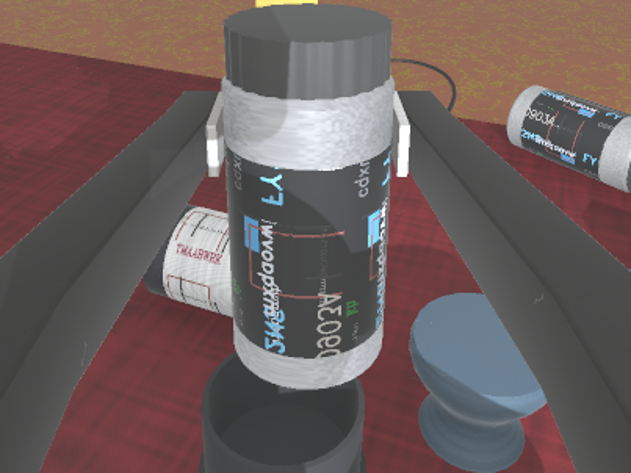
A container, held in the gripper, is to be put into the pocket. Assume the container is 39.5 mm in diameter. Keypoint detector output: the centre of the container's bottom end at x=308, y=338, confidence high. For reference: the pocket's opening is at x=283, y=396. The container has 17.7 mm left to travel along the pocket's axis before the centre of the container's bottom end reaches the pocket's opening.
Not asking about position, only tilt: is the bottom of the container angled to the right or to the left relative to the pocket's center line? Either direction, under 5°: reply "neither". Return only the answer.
neither

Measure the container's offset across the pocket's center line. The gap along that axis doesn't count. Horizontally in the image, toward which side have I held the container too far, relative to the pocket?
The right.

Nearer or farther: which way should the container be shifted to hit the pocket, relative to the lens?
Nearer

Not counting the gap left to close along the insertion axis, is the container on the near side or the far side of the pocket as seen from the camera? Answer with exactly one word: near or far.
far

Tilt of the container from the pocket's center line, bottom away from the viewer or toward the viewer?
toward

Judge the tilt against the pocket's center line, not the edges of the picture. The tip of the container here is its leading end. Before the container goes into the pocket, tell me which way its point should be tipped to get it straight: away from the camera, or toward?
Away
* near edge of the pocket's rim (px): x=280, y=465
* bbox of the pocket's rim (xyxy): [207, 341, 358, 465]
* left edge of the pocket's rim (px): x=208, y=396
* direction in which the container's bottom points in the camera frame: [0.00, 0.94, 0.34]
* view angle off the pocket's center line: 43°
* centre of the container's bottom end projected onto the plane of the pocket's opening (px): x=306, y=388
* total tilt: 3°
